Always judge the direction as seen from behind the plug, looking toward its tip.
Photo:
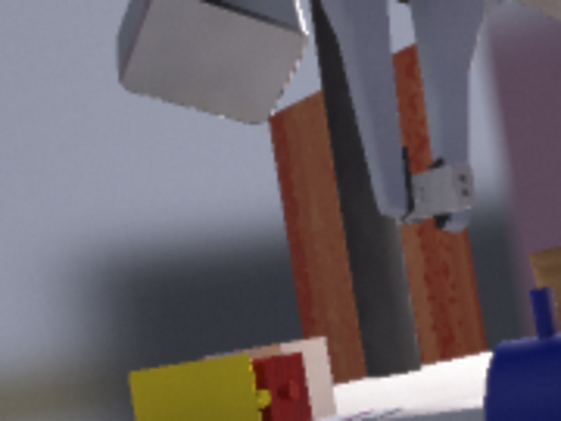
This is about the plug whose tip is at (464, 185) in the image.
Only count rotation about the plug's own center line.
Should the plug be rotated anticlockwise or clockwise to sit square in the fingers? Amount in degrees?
anticlockwise, 18°
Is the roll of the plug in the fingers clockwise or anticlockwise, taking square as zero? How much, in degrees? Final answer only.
clockwise, 18°
